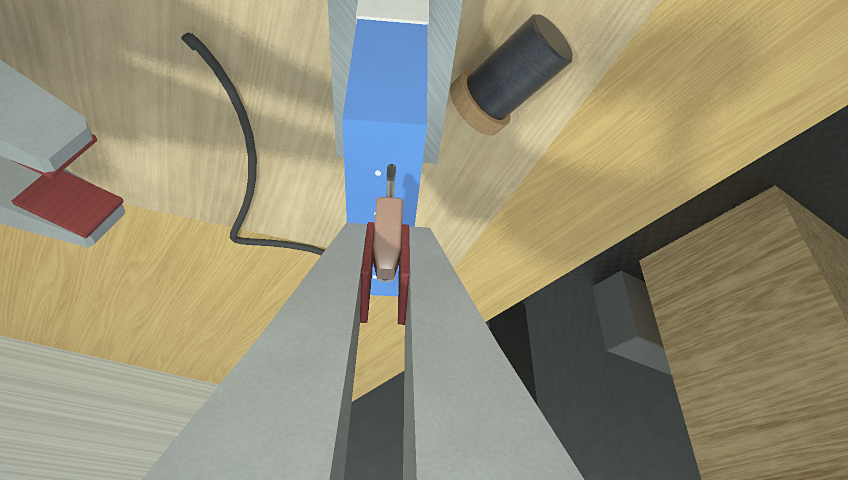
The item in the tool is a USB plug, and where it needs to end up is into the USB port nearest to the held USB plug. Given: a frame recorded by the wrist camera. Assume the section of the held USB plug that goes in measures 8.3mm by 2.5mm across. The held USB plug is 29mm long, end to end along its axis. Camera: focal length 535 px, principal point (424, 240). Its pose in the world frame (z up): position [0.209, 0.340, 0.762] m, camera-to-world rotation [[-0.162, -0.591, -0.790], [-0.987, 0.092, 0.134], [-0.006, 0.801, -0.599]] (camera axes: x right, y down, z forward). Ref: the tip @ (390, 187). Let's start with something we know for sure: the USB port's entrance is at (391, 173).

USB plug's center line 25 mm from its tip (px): (386, 261)
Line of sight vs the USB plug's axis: 58°
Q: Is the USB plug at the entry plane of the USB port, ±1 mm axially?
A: No
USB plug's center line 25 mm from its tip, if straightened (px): (386, 253)
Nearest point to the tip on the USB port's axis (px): (389, 198)
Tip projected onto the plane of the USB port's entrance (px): (391, 162)
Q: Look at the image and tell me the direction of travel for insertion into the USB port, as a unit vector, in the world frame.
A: [0.00, 0.00, -1.00]
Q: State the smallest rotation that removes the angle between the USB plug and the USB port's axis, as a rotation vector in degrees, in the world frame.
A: [2, 10, 0]
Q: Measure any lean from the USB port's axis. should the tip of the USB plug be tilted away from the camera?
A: yes
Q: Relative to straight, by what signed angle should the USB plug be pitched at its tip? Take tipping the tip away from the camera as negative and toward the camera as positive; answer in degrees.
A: -10°
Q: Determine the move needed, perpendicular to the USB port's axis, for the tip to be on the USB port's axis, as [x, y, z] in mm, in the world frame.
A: [-4.8, 1.3, 0.0]
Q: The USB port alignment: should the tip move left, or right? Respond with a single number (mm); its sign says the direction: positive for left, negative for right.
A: 0.0
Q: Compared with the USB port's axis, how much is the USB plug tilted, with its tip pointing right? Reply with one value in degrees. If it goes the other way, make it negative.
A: 0
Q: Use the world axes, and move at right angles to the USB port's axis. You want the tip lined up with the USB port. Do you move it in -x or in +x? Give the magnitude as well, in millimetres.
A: -x, 4.8 mm
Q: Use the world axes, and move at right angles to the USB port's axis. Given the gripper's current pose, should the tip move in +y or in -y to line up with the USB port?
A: +y
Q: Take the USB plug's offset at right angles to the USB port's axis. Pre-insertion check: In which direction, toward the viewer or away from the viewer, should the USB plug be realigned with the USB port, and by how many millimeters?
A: Away from the viewer, 4.9 mm
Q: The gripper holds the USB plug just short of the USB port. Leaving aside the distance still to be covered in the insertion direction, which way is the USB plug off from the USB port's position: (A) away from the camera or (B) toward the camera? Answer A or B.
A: B
